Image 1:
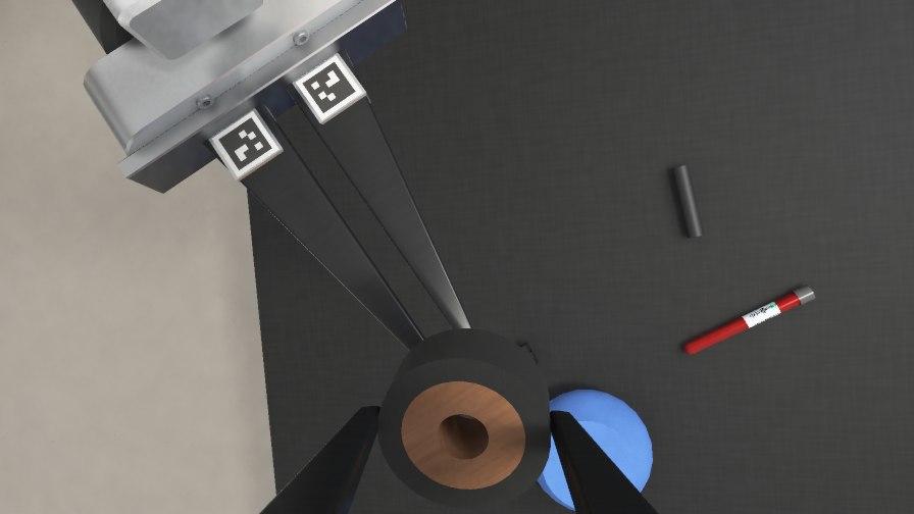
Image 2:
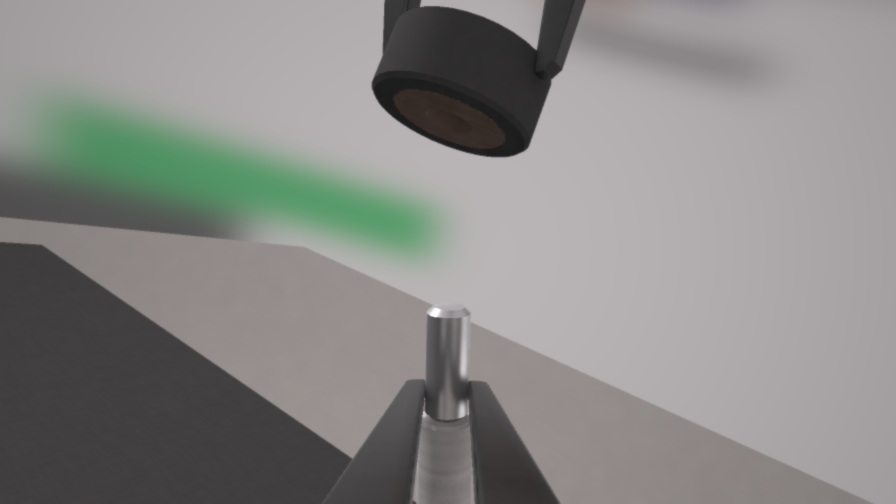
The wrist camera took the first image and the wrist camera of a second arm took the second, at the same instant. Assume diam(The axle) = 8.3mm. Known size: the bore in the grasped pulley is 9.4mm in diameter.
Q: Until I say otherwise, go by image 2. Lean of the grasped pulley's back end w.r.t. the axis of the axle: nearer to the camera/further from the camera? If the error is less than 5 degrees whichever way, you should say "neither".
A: further
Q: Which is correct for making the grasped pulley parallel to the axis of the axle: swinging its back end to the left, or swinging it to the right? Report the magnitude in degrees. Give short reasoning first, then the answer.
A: Leading end at [448, 121]
10 mm back along its center line: [467, 74]
If it were straight, that would be at [450, 66]
The difference has a component of 17.2 px to the right
At about 5.36 px/mm, that's 17.2 / 5.36 = 3.2 mm
Its back end leans asin(3.2 / 10) = 19° that way, so its leading end points to the left
So: left, 19 degrees
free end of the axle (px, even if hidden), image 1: [458, 369]
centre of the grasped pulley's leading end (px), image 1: [470, 398]
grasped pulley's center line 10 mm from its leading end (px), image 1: [464, 427]
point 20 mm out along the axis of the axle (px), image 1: [457, 377]
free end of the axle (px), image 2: [448, 306]
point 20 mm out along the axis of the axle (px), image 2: [451, 199]
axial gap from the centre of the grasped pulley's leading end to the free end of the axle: 34.4 mm
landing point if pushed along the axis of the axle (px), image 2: [444, 302]
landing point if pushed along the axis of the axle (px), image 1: [469, 378]
